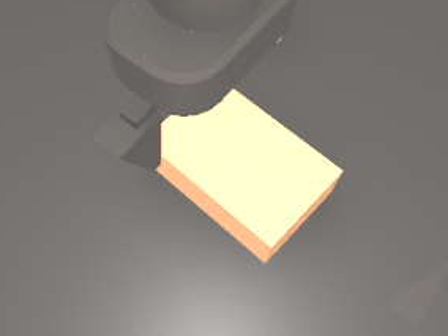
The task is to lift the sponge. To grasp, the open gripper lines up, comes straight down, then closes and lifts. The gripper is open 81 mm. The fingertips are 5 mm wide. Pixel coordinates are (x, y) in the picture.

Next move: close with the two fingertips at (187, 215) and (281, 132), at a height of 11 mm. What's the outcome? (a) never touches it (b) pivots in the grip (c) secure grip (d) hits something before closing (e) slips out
c
